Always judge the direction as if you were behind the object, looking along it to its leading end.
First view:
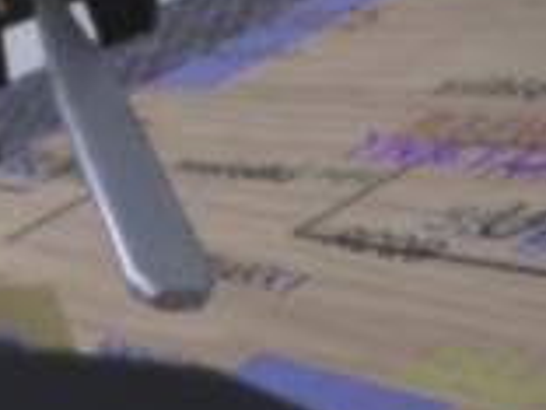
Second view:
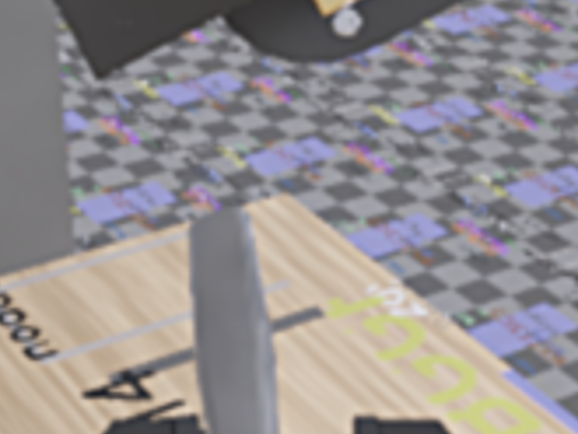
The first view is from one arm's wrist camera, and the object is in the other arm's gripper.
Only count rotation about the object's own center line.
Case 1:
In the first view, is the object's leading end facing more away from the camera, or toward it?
Toward
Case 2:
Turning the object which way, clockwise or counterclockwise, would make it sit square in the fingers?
Clockwise
